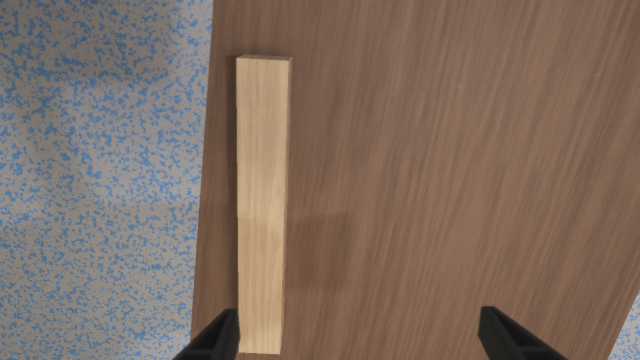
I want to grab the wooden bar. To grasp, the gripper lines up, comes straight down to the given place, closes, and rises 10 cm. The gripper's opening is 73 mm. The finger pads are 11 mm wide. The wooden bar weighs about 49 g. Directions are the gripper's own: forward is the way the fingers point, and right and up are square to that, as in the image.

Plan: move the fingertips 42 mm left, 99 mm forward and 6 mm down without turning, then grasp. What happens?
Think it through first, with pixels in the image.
Open fingertips: (193, 212) and (334, 211)
Their height above the table: 13 mm
Way in: clear.
The fingers overlap it by 10 mm from their tips.
Width at the pads: 23 mm
Once gripped, the pads press on it head-on.
Weight: about 49 g
Center of mass: (263, 214), 2 mm horizontally from the middle of where it's gripped
The pads can hold that.
Answer: It's held firmly, and lifts cleanly.

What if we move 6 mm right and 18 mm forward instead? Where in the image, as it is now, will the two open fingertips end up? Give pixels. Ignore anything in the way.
(264, 289) and (477, 287)

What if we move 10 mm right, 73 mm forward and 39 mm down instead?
(292, 294) and (442, 292)

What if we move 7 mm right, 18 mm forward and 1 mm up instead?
(270, 287) and (483, 285)

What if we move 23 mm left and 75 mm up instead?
(125, 72) and (418, 67)

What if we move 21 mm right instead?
(308, 322) and (548, 320)
